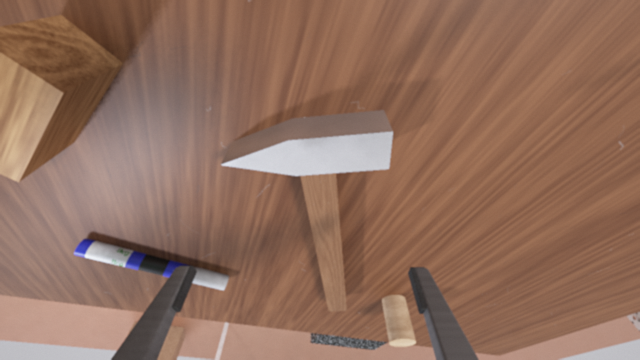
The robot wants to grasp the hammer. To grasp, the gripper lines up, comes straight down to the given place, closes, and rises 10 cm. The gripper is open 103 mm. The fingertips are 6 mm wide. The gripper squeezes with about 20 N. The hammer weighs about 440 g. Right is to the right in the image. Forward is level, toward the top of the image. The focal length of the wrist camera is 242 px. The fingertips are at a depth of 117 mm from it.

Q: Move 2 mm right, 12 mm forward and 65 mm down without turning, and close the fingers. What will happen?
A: It's held firmly, and lifts cleanly.

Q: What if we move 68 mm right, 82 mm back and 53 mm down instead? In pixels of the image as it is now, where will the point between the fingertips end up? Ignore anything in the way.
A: (388, 259)

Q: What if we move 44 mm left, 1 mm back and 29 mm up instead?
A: (186, 337)

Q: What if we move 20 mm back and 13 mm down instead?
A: (305, 265)

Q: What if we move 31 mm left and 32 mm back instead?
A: (250, 296)
